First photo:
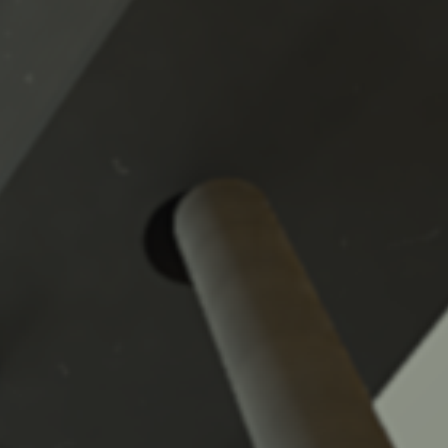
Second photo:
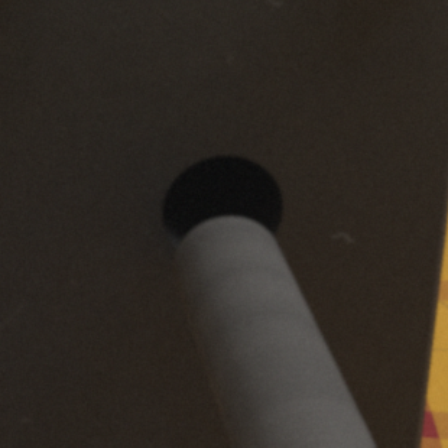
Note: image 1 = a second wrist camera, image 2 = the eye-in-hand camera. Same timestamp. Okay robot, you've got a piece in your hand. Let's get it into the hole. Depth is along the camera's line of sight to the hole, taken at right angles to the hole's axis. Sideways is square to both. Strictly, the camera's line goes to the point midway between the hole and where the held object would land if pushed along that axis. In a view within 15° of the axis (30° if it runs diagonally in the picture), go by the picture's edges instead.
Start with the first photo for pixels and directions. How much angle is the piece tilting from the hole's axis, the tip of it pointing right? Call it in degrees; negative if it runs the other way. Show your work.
Tip at [223, 222]
20 mm back along its center line: [295, 383]
If it were straight, that would be at [293, 385]
The difference has a component of 2.7 px right
At about 16.45 px/mm, that's 2.7 / 16.45 = 0.2 mm
Its tail end leans asin(0.2 / 20) = 1° that way, so its tip points left
Final answer: -1

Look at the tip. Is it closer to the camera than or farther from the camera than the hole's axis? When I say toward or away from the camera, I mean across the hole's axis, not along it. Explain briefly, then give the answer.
The first photo: tip at [223, 222], hole at [196, 238]
The second photo: tip at [226, 265], hole at [222, 210]
Let g be the gap along the axis, d the offset away from the first photo's camera, and s the offset to the right in the first photo
s ≈ 2.4 mm
In the first photo it looks -0.5 mm out along the axis: 0.53 g + 0.85 d - 0.02 s = -0.5
In the second photo it looks 3.4 mm out along the axis: 0.5 g - 0.76 d + 0.42 s = 3.4
Solving: g = 2.0 mm, d = -1.8 mm
Final answer: Closer

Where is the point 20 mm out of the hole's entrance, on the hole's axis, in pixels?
[257, 400]

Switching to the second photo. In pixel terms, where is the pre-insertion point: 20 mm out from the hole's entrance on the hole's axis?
[297, 378]

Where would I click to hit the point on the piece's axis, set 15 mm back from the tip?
[281, 396]

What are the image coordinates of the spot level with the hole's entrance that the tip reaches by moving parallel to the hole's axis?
[220, 249]

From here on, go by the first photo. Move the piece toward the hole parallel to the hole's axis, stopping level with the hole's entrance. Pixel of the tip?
[217, 208]

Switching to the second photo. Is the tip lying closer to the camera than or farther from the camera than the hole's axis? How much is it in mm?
Farther, 2.7 mm

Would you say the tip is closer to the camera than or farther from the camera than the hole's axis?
Farther

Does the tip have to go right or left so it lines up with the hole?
Right

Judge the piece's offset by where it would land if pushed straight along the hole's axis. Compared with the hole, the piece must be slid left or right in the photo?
Right
